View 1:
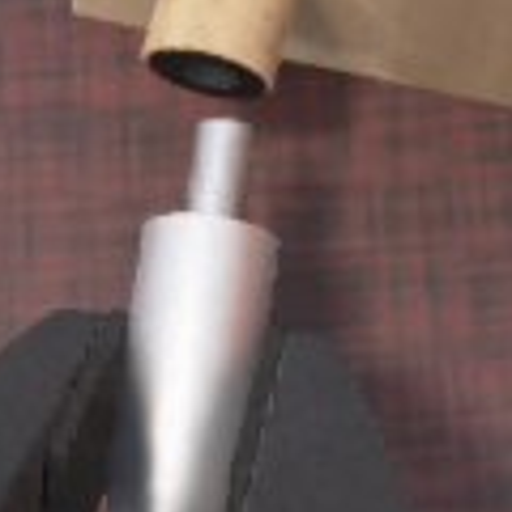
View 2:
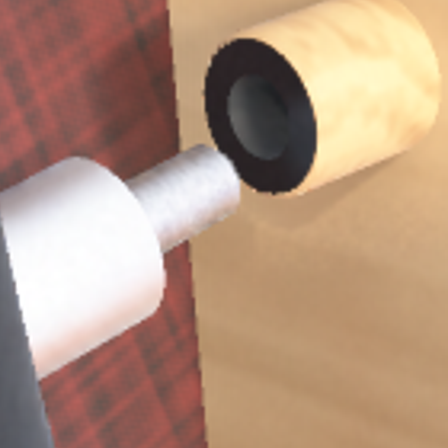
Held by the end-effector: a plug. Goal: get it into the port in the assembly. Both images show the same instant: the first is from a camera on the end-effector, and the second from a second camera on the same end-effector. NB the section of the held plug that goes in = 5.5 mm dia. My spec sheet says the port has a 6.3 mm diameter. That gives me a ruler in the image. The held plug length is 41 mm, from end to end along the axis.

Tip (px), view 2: (220,175)
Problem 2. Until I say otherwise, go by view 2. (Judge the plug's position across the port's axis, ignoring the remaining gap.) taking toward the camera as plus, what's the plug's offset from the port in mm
-1.0 mm
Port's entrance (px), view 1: (206,74)
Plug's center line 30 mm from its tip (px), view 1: (181,443)
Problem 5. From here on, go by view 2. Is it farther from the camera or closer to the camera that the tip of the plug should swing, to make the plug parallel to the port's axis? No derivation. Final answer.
Farther
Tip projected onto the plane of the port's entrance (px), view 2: (264,158)
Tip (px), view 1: (227,121)
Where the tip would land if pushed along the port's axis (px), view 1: (239,80)
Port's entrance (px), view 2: (259,117)
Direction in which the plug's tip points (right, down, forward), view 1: [0.10, -0.92, 0.37]
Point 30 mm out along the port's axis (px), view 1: (122,383)
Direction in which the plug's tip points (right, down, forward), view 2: [0.77, -0.44, 0.45]
